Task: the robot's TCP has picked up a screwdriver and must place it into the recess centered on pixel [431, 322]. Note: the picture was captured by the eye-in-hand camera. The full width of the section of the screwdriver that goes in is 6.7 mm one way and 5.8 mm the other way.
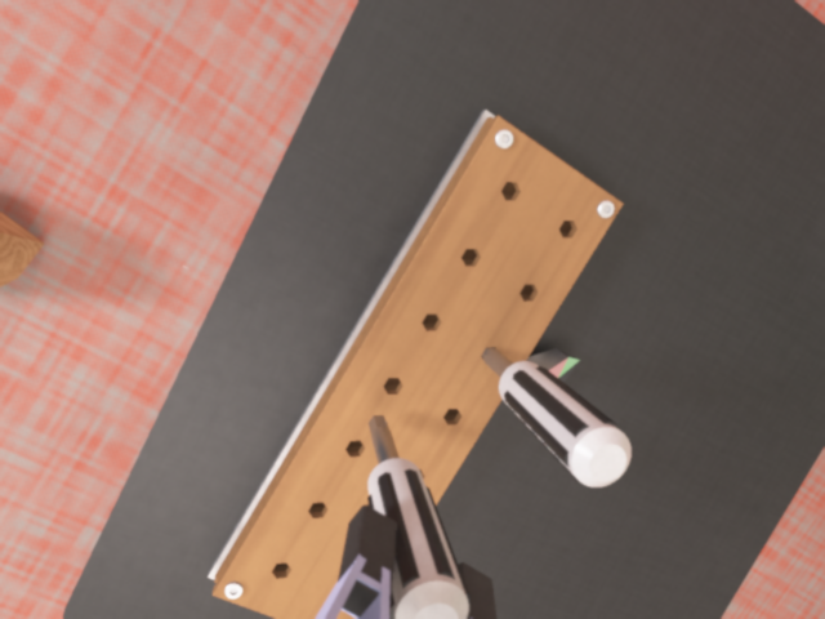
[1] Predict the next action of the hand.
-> Swing the screwdriver's rear end 3° up in the image, pivoting on its leading end. Turn it 3° counterclockwise, as seen from its rear end. Shift the screwdriver 21 mm right and 32 mm up in the image. Then slide it straight in.
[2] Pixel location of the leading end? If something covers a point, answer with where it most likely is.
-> [377, 422]
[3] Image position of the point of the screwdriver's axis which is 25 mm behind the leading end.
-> [388, 458]
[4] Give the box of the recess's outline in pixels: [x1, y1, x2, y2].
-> [422, 313, 441, 331]
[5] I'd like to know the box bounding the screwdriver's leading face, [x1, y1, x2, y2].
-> [369, 415, 385, 429]
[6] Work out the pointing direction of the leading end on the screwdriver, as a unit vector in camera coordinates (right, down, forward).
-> [-0.19, -0.27, 0.95]
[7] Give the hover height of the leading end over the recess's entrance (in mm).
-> 9
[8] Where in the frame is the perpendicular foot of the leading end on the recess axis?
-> [438, 329]
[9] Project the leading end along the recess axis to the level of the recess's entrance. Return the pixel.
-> [373, 412]
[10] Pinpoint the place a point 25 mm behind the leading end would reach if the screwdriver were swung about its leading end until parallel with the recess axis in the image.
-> [390, 454]
